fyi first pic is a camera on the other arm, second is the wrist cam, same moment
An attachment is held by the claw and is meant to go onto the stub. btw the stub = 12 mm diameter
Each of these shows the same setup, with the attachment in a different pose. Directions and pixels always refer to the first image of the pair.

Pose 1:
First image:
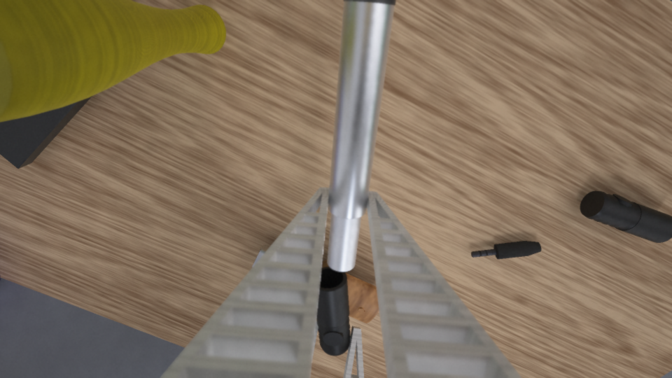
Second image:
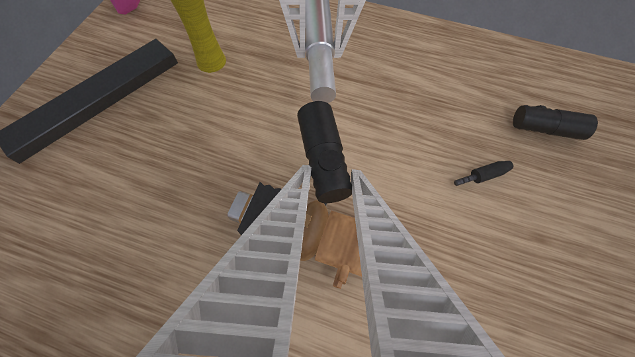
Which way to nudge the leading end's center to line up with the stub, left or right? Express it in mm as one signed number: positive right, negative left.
4.7
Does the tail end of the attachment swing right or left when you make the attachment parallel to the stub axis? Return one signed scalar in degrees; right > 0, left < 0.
-8
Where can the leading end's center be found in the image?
(328, 278)
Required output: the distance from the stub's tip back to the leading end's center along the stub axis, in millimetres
9.3 mm

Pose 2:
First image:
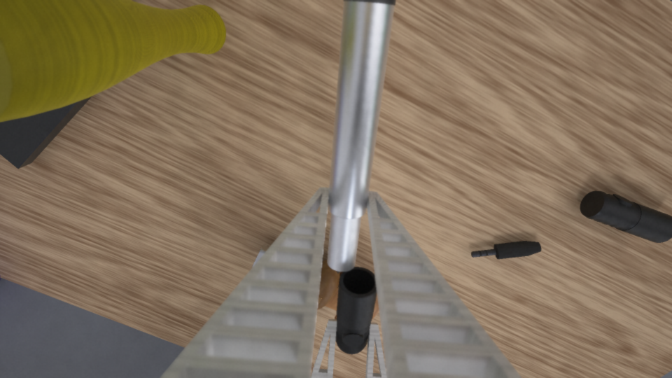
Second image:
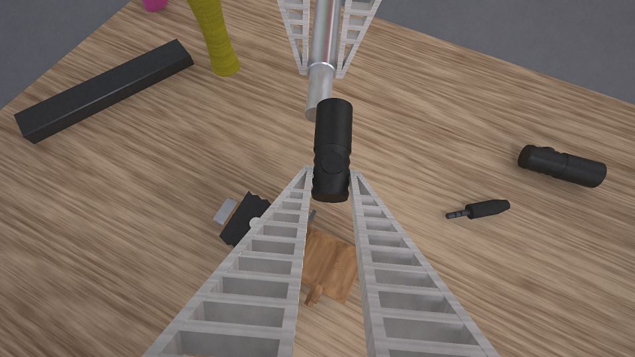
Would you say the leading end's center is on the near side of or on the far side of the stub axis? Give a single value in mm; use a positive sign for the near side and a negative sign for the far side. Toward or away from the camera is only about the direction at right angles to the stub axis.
8.3
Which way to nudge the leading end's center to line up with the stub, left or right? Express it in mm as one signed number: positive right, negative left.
-8.3
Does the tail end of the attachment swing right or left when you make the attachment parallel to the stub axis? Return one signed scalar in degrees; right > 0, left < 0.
-1
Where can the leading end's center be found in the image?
(358, 281)
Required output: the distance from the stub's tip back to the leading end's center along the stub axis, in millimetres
1.6 mm

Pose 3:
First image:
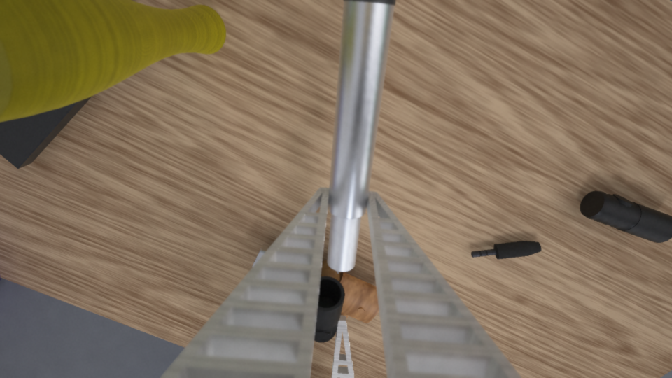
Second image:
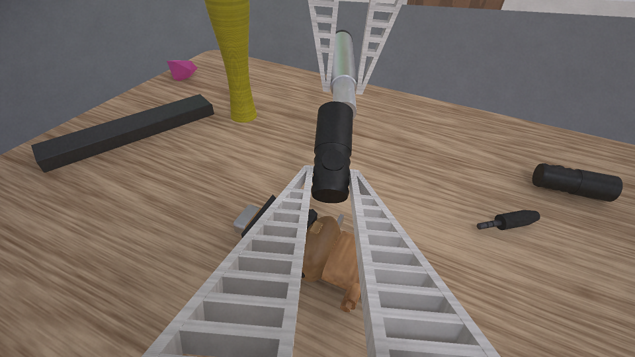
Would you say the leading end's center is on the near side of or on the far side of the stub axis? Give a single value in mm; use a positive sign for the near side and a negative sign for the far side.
6.7
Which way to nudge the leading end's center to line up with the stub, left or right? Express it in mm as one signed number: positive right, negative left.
5.0
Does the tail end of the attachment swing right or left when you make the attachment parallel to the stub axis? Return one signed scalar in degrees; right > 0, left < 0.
2
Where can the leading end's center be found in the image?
(326, 293)
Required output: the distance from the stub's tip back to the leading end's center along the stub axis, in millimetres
11.9 mm
